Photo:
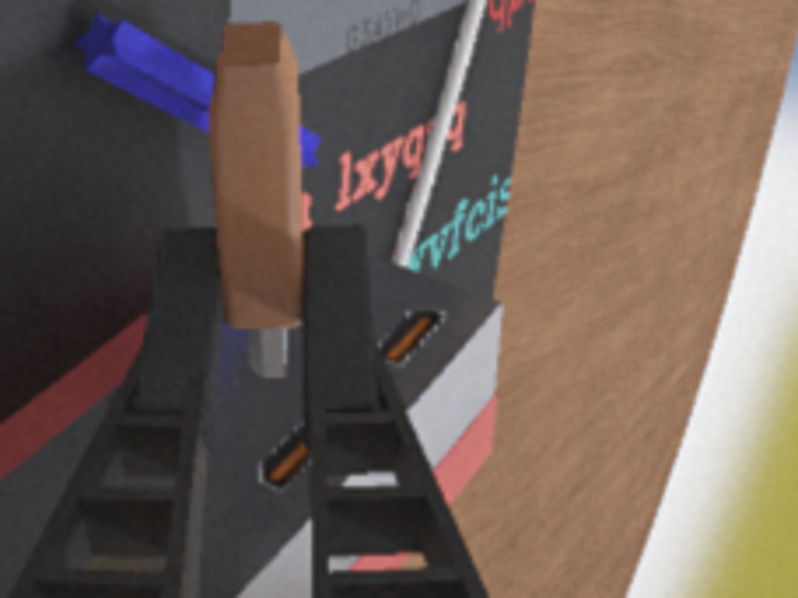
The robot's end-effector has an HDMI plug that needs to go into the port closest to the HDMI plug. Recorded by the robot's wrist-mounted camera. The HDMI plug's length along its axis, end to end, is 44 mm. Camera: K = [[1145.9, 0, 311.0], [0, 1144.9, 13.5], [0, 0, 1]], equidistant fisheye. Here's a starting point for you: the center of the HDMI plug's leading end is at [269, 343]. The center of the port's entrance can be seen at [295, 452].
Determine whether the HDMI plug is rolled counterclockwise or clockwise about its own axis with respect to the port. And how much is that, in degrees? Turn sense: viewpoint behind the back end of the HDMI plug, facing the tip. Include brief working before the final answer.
Across its tip, its midline runs from [251, 343] to [286, 343]
Matched to the port, that would run from [255, 337] to [283, 349]
So it's rolled about 35° counterclockwise
Answer: counterclockwise, 35 degrees

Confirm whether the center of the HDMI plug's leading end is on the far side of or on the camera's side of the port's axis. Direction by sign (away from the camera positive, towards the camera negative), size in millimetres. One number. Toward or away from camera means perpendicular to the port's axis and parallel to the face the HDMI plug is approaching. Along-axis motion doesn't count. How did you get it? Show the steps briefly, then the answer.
Tip at [269, 343], port at [295, 452]
Gap along the axis ≈ 26.2 mm
Pushed straight in, it lands at [277, 476]
Its miss has a component of 23.6 px towards the camera
Scale that way ≈ 4.94 px/mm
Offset = 23.6 / 4.94 = 4.8 mm
Answer: -4.8
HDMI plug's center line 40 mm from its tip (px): [253, 71]
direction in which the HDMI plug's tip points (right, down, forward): [0.03, 0.91, 0.42]
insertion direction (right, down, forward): [0.03, 0.91, 0.42]
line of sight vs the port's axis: 43 degrees
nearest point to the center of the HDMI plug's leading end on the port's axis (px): [289, 318]
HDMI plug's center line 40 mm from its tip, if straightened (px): [253, 71]
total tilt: 0 degrees
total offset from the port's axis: 5.5 mm
